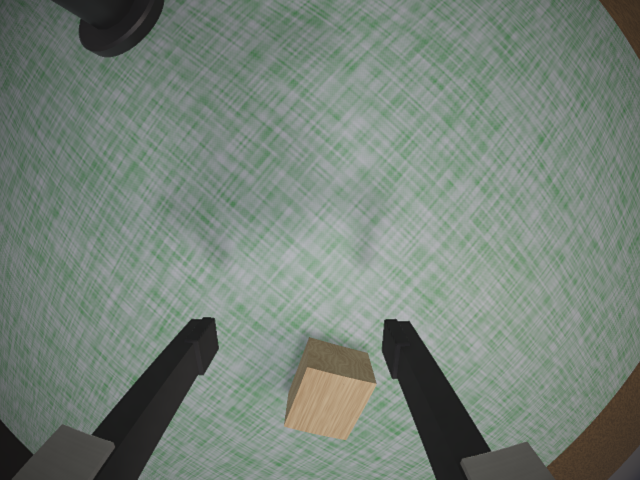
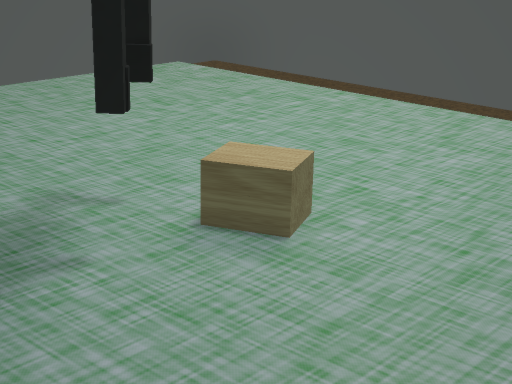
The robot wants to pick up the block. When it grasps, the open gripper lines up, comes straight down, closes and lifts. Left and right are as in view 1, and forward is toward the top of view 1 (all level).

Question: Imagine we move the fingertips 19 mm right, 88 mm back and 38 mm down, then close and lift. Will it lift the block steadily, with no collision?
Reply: No

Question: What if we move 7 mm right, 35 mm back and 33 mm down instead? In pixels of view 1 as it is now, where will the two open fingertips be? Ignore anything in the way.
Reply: (248, 358) and (379, 358)

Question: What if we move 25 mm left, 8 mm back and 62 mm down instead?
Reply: (211, 303) and (329, 306)

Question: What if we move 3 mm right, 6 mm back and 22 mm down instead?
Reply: (234, 326) and (380, 327)

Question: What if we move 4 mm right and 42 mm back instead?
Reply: (234, 396) and (383, 398)

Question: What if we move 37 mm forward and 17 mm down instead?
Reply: (220, 257) and (381, 258)

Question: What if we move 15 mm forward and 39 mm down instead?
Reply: (233, 283) and (371, 284)

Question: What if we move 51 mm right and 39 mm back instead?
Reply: (314, 395) and (458, 385)

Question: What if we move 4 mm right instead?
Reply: (224, 334) and (389, 335)
